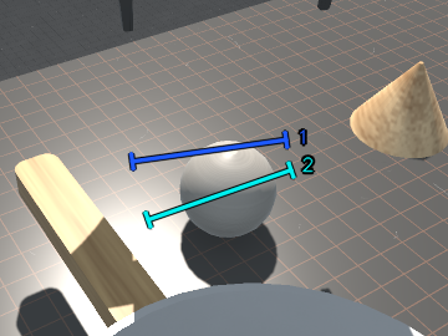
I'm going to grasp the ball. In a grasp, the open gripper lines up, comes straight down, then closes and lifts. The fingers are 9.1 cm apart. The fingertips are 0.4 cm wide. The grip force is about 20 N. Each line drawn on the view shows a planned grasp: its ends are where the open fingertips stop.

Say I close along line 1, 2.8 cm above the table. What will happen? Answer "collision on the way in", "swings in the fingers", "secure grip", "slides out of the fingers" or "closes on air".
closes on air
